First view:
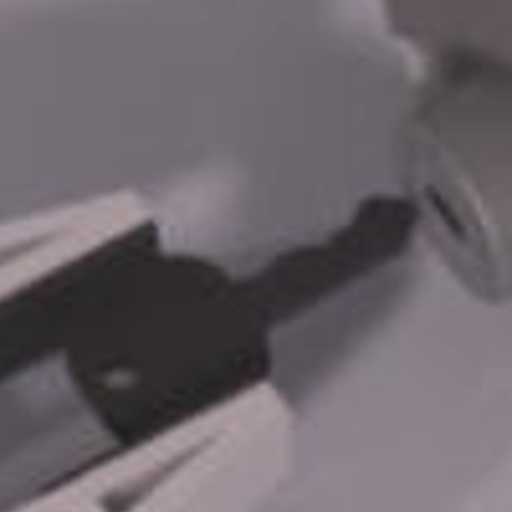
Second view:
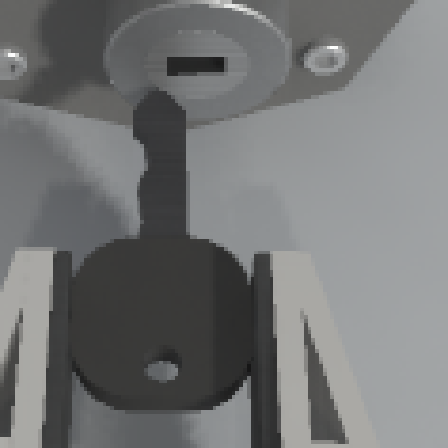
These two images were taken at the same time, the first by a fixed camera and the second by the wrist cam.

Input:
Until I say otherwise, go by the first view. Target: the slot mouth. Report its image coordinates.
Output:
x=445, y=213

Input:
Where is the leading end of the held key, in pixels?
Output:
x=412, y=209

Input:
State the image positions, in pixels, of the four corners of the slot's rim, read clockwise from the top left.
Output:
x=427, y=180, x=464, y=228, x=464, y=245, x=427, y=198

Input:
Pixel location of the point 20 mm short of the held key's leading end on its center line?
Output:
x=252, y=302

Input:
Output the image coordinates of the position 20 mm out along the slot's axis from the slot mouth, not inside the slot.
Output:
x=283, y=303

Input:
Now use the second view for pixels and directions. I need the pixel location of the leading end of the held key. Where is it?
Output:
x=158, y=97

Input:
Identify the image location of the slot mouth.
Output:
x=196, y=65

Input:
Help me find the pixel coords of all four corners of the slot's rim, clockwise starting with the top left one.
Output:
x=167, y=57, x=226, y=56, x=226, y=74, x=167, y=75

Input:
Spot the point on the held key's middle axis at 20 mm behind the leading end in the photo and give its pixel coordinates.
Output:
x=160, y=238

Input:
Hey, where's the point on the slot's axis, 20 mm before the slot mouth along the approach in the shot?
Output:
x=199, y=206

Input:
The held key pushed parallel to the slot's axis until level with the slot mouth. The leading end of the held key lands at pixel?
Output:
x=158, y=90

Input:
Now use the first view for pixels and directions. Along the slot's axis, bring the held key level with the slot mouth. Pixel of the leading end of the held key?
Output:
x=421, y=204

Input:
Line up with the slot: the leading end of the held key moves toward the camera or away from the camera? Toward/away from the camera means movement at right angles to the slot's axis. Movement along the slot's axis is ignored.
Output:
Toward

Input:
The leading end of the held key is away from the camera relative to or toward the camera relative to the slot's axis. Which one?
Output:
Away

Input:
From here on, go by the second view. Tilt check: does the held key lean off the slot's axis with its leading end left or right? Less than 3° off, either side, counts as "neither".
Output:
neither
